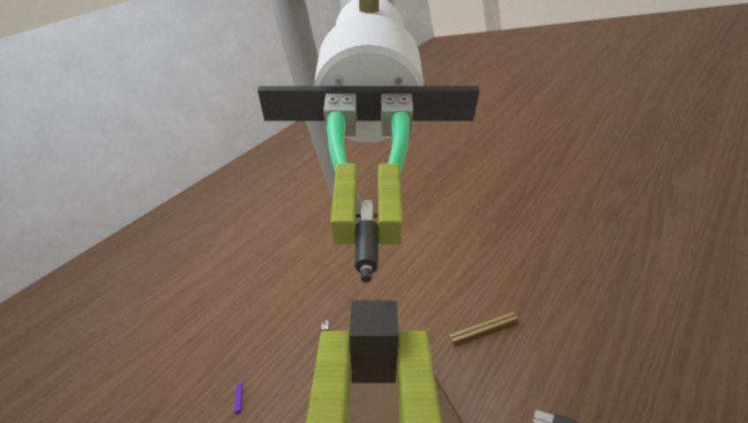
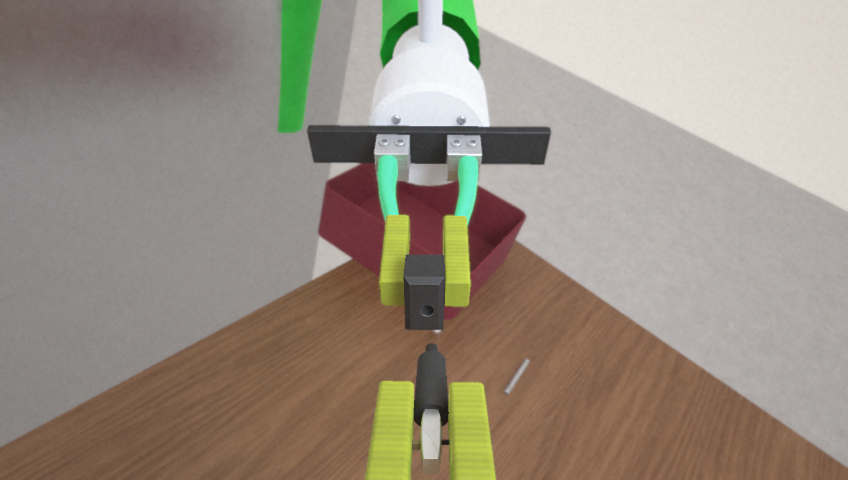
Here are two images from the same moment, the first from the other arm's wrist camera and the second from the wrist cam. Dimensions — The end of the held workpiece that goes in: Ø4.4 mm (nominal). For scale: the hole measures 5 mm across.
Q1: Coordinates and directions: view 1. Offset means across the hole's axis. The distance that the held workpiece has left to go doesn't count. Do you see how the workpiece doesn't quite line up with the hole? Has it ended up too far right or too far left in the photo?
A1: It's ended up too far left.

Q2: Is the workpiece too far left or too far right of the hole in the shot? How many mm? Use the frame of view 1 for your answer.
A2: Left, 2 mm

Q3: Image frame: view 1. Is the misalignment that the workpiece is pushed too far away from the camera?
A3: No

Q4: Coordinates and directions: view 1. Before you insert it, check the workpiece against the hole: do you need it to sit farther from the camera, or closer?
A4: Farther

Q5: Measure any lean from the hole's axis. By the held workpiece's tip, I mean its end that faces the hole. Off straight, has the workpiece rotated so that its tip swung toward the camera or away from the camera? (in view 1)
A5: Away from the camera

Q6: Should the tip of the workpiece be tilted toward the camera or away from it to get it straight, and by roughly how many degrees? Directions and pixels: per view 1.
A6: Toward the camera, 4°

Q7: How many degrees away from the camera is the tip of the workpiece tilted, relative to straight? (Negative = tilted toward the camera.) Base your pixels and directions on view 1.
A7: 4°
